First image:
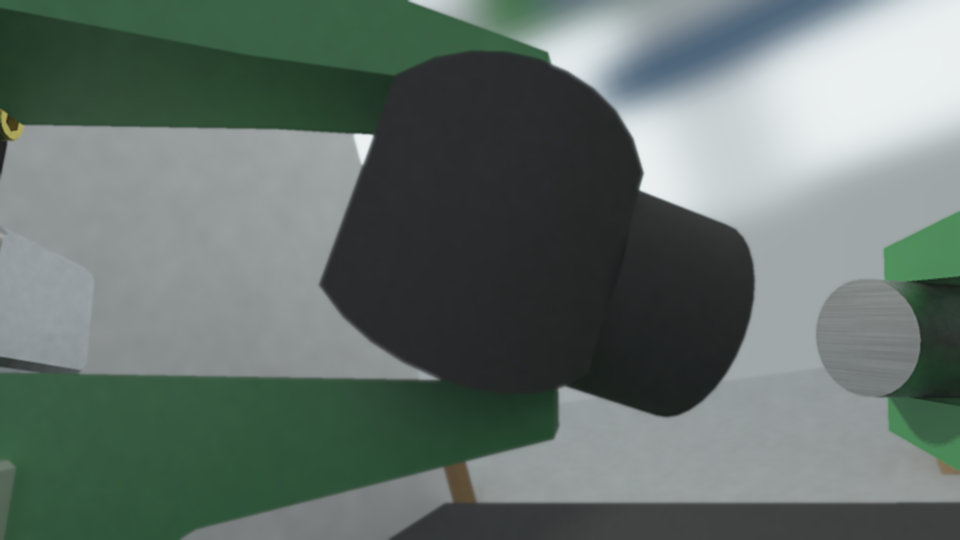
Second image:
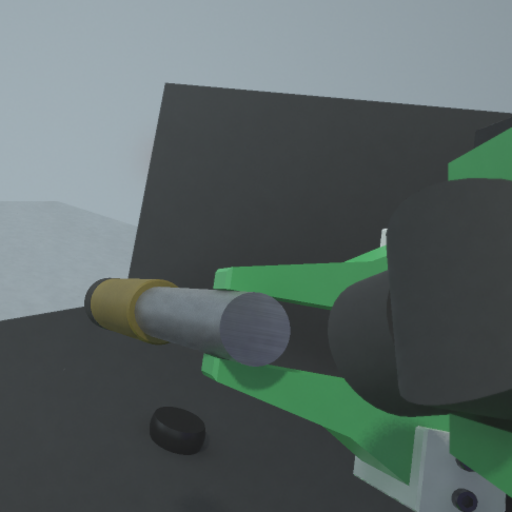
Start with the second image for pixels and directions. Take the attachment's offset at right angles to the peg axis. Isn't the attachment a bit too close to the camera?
No

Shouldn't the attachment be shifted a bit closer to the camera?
Yes

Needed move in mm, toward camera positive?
6.7 mm

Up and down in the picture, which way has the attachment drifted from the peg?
Up

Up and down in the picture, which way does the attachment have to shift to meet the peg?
Down

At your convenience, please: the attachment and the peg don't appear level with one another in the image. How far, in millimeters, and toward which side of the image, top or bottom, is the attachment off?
Toward the top, 1.2 mm

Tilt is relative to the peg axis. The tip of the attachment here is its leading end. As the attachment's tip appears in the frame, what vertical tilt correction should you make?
Tip tilted up

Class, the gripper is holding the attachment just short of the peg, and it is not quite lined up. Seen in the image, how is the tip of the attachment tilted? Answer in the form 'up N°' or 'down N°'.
down 16°
